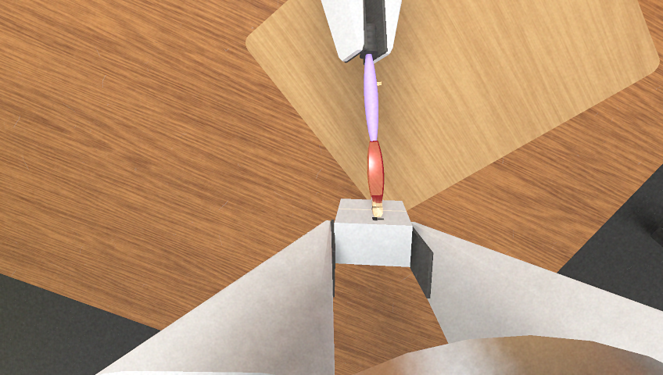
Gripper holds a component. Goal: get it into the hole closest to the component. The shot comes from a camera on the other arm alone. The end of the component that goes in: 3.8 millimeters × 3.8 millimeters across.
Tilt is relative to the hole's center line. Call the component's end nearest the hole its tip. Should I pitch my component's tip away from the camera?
Yes.
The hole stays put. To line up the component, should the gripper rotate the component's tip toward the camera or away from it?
Rotate the tip 12° away from the camera.
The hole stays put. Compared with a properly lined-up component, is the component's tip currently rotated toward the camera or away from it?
The tip is rotated 12° toward the camera.
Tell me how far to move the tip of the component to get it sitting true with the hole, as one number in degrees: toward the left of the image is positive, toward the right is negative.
6°
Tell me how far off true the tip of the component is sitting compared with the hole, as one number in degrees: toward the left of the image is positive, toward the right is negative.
-6°
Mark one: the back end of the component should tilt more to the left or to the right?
right
